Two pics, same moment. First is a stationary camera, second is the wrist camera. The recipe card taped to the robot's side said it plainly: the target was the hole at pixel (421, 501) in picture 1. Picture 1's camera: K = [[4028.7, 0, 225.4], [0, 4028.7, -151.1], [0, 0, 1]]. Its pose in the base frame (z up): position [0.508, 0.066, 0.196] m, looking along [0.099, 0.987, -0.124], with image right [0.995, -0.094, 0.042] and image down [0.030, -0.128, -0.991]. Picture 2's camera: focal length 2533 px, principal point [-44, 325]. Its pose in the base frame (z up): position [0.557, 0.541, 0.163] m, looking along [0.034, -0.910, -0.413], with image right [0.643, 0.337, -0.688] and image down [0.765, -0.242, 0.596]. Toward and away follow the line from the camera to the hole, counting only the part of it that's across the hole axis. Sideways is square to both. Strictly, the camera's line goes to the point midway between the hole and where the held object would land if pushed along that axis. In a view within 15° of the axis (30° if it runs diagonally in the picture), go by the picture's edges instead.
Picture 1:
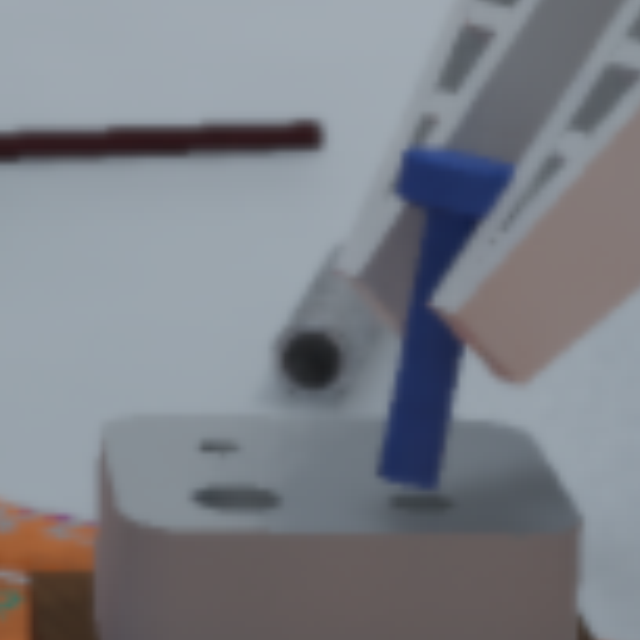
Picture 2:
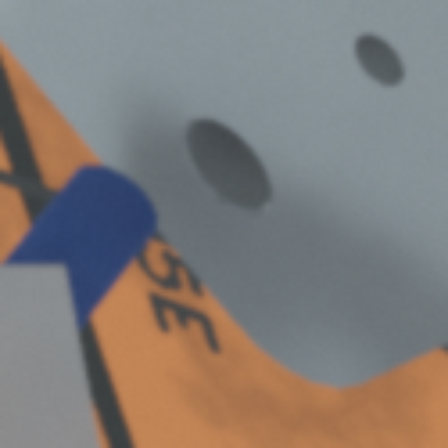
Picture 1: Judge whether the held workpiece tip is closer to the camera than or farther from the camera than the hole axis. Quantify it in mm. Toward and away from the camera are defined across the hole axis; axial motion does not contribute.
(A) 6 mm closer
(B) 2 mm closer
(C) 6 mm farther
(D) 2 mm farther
A

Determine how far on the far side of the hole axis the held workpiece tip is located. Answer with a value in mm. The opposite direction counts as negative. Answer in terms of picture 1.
-6

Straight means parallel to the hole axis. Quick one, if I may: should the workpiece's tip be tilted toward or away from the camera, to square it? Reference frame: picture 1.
Away

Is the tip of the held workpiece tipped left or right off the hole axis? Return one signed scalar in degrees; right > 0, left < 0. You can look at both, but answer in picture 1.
-8

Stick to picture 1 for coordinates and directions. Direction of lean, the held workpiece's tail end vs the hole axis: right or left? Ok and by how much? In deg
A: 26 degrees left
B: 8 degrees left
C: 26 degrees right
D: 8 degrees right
D
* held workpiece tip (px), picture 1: [407, 480]
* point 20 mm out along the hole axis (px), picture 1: [432, 288]
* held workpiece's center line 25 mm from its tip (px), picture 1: [459, 209]
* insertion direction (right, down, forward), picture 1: [-0.04, 0.99, 0.12]
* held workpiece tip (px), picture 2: [115, 201]
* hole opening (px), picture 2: [225, 167]
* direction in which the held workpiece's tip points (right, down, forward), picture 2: [0.55, -0.69, 0.47]
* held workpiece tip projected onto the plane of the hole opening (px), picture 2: [156, 165]
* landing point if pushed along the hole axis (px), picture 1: [405, 518]

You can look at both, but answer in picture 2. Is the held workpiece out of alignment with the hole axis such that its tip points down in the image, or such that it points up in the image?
up

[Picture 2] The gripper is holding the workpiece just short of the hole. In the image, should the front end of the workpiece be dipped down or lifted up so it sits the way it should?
down
